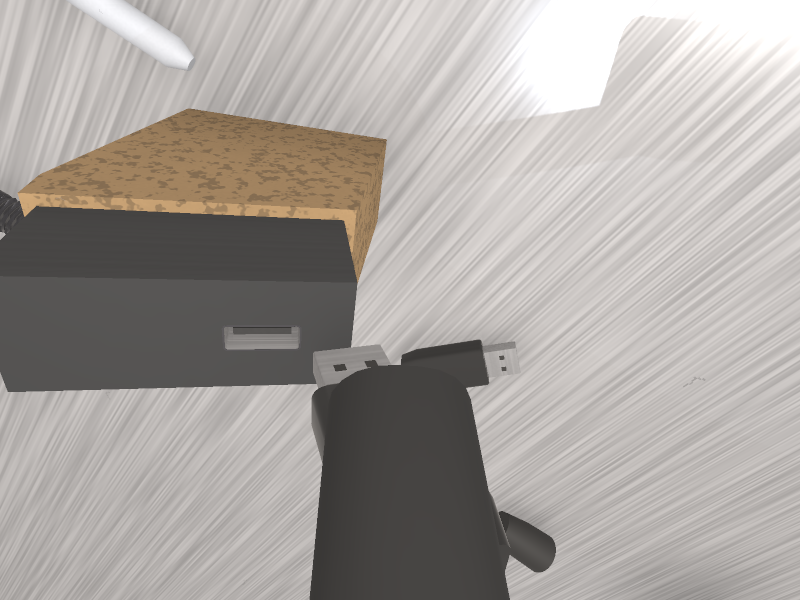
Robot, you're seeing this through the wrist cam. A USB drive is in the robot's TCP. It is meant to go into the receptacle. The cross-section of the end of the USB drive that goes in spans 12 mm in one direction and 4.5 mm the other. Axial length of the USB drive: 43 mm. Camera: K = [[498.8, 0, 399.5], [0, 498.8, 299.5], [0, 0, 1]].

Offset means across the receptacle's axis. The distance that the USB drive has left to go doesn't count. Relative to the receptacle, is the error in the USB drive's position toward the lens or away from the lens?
Away from the lens
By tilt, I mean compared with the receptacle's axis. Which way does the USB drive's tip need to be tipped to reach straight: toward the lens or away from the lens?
Toward the lens, by 5°.
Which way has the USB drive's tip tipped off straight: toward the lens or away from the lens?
Away from the lens, by 5°.
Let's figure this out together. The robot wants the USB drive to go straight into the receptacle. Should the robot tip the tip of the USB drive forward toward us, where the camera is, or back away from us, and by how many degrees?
Forward toward us, 5 degrees.
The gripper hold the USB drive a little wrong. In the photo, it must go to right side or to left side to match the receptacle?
Left side
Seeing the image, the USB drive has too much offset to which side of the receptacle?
The right
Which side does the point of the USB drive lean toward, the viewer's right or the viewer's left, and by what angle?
The viewer's left, 9°
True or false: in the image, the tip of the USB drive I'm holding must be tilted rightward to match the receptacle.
True
